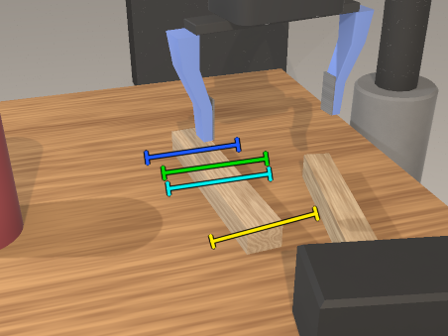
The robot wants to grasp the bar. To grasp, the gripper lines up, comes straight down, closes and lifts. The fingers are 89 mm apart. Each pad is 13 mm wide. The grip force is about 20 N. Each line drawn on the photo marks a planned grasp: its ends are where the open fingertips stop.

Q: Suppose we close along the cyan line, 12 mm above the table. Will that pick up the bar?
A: Yes.
